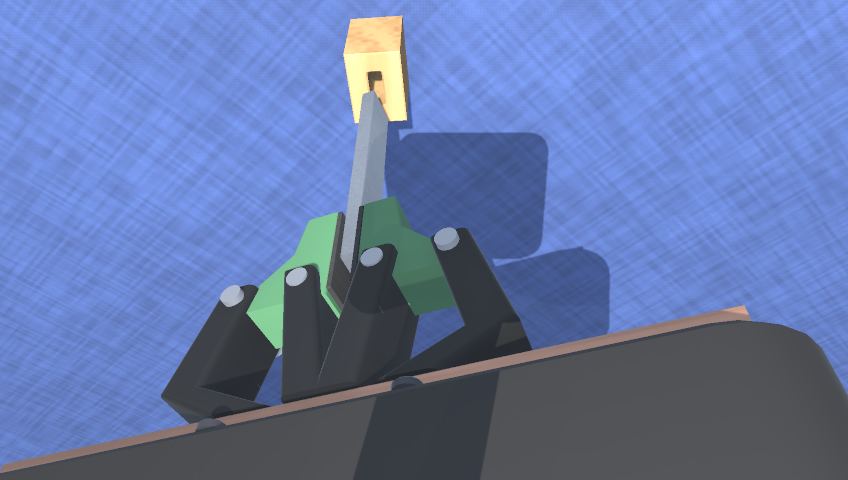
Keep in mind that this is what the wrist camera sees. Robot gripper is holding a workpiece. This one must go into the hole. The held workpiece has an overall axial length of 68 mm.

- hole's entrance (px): (376, 89)
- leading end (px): (375, 107)
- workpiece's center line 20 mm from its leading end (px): (371, 146)
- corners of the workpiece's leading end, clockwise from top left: (361, 94), (374, 90), (388, 120), (376, 124)
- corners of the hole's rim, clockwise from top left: (367, 73), (381, 72), (385, 105), (371, 105)
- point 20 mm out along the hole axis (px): (372, 125)
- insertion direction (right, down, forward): [0.01, -0.67, 0.74]
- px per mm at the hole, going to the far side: 3.0
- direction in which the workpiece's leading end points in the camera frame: [0.00, -0.66, 0.75]
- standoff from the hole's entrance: 8 mm
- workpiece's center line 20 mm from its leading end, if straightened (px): (370, 146)
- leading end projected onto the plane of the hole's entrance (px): (377, 93)
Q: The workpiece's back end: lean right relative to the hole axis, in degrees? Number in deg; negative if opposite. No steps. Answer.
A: +0.3
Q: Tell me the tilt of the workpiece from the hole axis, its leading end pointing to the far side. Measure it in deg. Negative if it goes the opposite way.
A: +0.6
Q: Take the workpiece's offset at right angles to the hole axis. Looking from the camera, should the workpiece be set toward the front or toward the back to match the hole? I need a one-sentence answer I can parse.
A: It should be set toward the front.
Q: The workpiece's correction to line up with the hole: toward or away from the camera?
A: Toward
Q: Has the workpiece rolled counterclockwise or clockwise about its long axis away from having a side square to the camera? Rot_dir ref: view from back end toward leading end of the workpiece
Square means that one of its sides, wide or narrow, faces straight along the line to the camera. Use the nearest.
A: counterclockwise
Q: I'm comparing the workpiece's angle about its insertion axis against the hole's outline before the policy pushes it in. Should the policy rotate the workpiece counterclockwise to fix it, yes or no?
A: No.
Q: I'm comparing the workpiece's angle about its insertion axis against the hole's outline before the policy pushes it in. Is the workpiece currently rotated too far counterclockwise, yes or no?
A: Yes.
